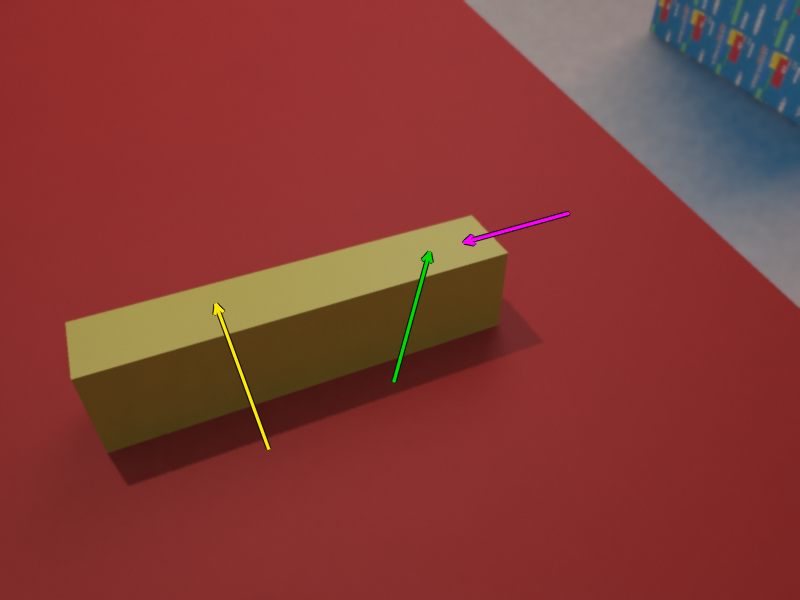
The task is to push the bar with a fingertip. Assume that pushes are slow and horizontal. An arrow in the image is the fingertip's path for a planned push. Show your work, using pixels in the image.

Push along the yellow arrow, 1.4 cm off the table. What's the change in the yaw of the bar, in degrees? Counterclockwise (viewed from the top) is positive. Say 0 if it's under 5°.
Center of mass: [305, 323]
Path: [268, 448] to [216, 304]
Looking along the push, its line passes 2.3 cm left of the center of mass.
Pushing on the left turns it clockwise.
Answer: -35
